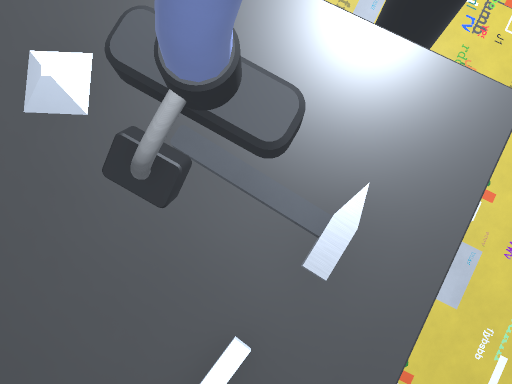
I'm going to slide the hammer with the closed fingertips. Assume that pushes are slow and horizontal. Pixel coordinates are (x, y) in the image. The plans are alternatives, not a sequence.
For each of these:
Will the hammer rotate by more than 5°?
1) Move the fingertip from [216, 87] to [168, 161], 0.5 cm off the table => Yes
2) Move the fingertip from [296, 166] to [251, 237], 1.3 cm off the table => Yes
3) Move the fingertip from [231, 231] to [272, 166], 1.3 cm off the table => Yes
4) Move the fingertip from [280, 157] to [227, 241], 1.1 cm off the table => Yes
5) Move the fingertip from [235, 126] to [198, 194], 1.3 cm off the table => Yes
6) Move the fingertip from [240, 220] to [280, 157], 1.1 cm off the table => Yes
